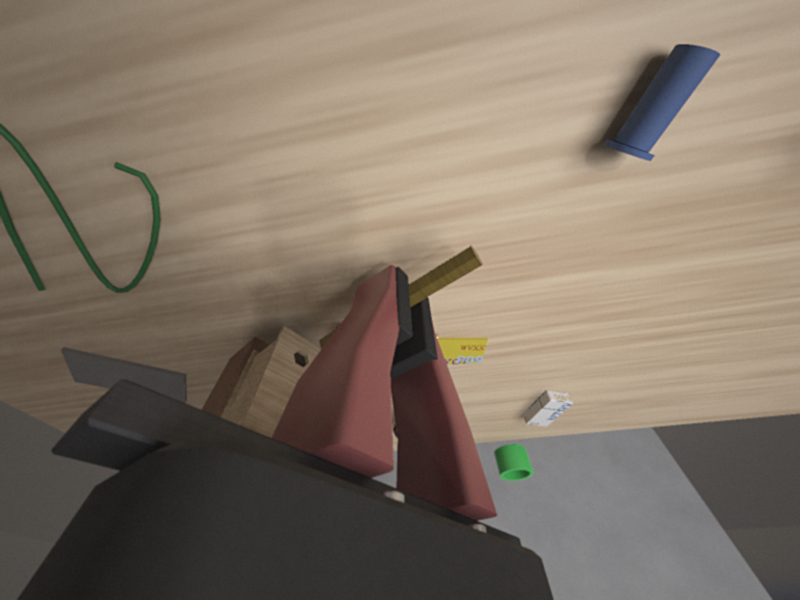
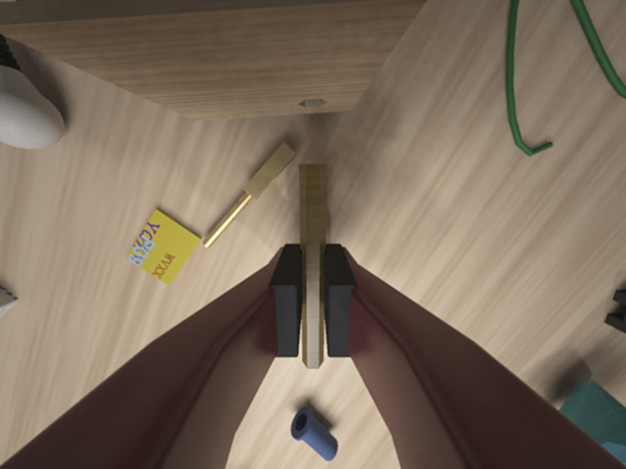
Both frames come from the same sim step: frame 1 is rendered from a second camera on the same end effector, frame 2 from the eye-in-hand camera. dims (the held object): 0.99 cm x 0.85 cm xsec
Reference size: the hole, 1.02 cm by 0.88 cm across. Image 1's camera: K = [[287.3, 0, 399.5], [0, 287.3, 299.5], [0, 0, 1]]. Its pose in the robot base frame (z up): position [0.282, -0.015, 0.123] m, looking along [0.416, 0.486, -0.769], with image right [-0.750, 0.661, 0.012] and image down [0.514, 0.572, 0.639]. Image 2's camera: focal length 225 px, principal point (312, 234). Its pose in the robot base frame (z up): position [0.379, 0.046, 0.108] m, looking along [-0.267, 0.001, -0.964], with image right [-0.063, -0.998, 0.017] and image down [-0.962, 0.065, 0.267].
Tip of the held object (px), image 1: (326, 345)
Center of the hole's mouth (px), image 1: (301, 358)
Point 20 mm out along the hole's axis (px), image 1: (325, 341)
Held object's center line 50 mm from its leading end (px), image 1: (405, 298)
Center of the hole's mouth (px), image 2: (312, 103)
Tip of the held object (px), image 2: (312, 164)
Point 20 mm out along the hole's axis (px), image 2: (316, 165)
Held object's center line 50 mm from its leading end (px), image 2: (312, 291)
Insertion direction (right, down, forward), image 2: [-0.06, -0.96, -0.27]
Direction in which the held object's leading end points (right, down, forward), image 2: [0.00, -0.96, -0.26]
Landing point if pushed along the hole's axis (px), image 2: (309, 102)
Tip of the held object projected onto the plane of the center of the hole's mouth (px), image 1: (302, 361)
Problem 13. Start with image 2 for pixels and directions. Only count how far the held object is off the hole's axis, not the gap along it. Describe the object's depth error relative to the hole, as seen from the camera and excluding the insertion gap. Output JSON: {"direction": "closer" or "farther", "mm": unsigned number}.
{"direction": "closer", "mm": 1.4}
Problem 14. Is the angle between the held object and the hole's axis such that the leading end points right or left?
Right
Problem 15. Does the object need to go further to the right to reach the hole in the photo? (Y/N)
Y
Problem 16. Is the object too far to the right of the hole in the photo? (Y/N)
N
